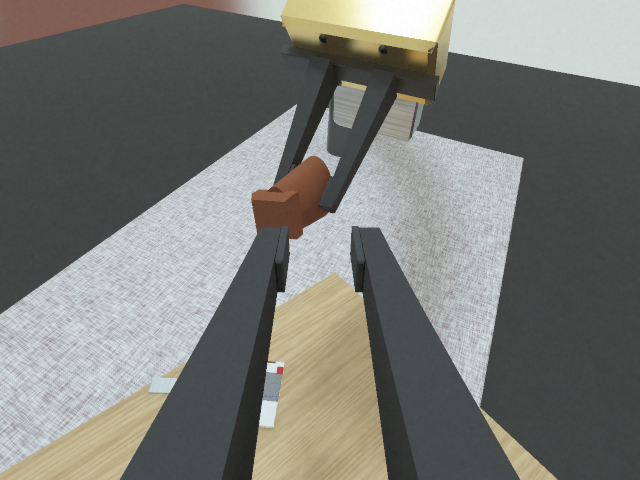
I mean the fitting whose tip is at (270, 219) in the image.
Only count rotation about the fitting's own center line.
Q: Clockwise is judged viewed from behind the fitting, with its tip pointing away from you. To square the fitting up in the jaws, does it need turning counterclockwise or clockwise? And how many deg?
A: counterclockwise, 15°
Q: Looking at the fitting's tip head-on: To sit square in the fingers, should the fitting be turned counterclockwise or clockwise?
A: clockwise
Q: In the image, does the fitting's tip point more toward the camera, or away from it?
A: toward
